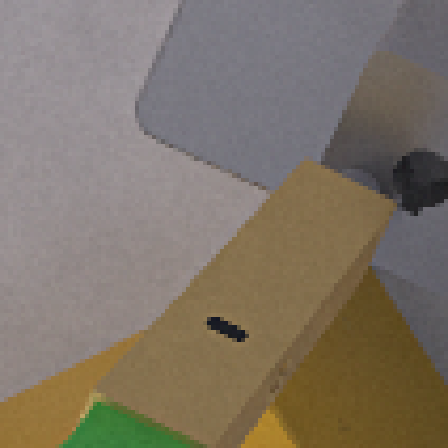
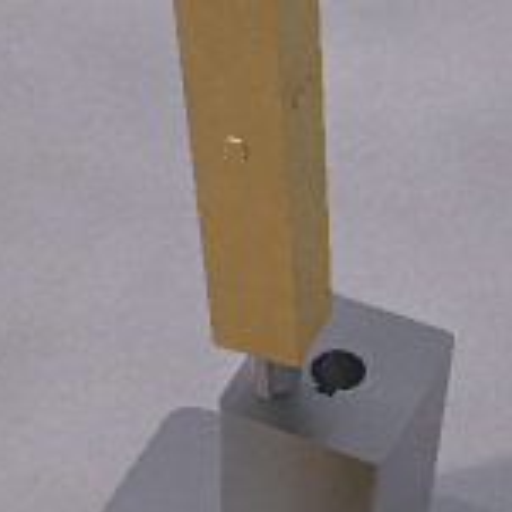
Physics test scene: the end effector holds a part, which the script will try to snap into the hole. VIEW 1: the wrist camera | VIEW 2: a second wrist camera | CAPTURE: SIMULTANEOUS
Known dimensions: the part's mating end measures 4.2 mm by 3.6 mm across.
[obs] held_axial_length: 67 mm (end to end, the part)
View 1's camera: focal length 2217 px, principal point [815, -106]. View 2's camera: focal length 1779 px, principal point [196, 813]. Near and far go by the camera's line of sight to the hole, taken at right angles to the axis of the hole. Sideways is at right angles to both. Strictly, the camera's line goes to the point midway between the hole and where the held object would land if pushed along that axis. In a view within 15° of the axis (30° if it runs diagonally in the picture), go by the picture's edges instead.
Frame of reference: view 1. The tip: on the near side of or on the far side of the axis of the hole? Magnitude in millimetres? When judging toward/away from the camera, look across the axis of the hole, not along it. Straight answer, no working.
2.9 mm to the far side
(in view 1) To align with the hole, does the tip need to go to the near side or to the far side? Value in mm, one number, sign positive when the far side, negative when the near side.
-2.9
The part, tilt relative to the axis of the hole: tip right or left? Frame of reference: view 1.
Right
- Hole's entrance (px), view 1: [423, 179]
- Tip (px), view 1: [355, 193]
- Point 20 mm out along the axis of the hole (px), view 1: [360, 314]
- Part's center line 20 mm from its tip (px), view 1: [252, 318]
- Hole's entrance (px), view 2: [338, 370]
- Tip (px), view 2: [276, 376]
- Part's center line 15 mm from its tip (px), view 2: [263, 209]
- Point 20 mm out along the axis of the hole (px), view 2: [354, 145]
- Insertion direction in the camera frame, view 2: [0.01, 0.51, 0.86]
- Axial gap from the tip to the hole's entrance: 0.3 mm
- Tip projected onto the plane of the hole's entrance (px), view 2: [276, 379]
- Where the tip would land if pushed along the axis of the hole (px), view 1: [356, 191]
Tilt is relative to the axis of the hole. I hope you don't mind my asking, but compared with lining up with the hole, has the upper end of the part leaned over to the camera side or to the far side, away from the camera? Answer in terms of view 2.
Far side
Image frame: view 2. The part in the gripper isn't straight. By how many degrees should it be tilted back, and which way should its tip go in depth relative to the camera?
2°, tip away from the camera
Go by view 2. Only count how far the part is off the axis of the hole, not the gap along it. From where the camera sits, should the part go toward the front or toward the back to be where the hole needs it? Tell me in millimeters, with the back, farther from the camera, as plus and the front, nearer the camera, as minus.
+1.2 mm
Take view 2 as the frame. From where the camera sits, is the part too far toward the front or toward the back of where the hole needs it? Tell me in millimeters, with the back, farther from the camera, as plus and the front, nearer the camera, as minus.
-1.2 mm
